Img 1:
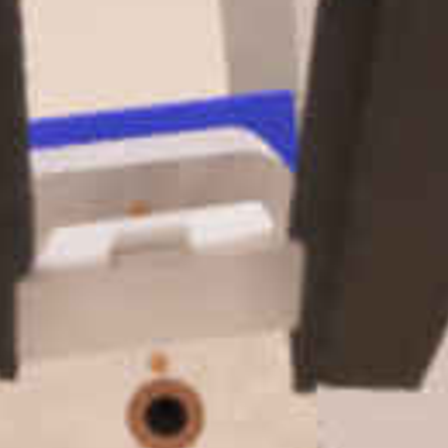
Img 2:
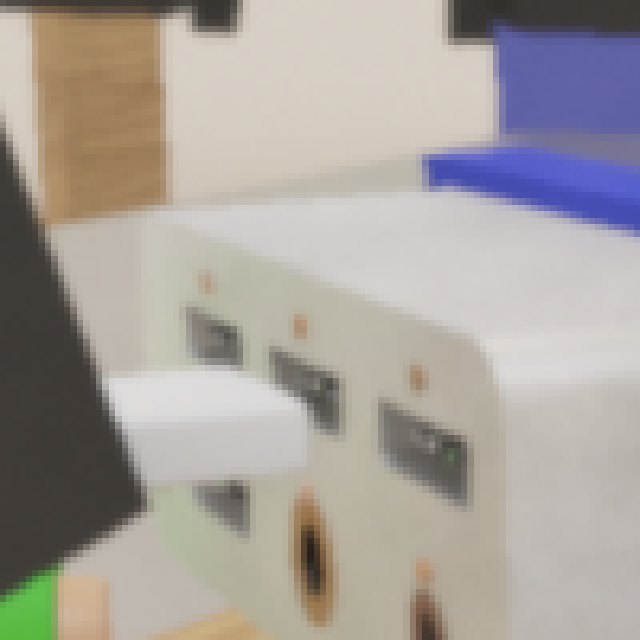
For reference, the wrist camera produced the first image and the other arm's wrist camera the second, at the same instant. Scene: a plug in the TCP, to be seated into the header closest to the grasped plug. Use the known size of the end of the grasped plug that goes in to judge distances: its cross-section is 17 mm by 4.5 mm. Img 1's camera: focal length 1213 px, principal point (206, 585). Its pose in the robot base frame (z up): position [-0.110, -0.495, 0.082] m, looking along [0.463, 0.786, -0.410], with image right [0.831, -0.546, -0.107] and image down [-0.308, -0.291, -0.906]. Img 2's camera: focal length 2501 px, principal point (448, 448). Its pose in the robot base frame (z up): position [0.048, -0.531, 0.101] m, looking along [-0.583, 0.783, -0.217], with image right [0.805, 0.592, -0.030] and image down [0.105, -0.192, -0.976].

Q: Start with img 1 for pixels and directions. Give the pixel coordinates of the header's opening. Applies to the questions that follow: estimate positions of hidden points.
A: (147, 272)
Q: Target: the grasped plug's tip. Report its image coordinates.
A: (160, 243)
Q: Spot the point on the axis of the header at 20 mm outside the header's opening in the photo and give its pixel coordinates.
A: (143, 317)
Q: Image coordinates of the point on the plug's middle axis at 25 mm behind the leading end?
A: (158, 303)
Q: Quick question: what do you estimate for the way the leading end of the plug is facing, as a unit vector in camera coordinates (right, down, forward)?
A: [-0.03, -0.41, 0.91]
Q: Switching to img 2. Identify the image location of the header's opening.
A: (422, 452)
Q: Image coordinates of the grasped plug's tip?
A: (270, 416)
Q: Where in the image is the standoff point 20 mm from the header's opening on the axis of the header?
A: (142, 485)
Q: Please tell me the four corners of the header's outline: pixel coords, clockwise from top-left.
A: (377, 396), (469, 441), (471, 513), (379, 462)
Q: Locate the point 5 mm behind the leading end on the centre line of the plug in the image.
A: (197, 424)
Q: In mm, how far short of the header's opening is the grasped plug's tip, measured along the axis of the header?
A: 11 mm
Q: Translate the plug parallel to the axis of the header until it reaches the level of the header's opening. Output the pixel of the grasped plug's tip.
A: (429, 399)
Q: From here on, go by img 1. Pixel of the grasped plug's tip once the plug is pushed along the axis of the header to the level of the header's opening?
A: (161, 224)
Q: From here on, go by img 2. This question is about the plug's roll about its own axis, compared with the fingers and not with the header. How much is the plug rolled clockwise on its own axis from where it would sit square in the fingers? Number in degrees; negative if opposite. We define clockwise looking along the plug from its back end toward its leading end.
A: -10
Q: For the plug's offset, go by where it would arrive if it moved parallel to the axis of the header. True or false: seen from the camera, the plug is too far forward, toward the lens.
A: True
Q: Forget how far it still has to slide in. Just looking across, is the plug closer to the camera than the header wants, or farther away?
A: closer
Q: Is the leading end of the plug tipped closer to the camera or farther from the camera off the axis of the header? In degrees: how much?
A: 0 degrees
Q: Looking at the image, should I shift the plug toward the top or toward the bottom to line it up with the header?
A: Shift it toward the bottom of the image.
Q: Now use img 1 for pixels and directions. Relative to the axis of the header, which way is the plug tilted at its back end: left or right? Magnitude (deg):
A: 0 degrees
